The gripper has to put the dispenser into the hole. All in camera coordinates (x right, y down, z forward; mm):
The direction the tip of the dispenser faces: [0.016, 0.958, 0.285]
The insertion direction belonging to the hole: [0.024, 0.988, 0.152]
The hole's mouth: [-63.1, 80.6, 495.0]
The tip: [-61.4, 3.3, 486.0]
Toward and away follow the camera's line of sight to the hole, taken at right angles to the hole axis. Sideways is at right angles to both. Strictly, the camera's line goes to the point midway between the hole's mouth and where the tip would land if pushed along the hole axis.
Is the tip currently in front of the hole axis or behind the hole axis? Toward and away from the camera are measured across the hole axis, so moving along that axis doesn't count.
behind
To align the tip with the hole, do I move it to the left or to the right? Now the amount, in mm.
3.9 mm left
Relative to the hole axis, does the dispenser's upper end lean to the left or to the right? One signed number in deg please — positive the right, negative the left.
-1
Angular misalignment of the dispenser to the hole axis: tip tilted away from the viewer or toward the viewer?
away
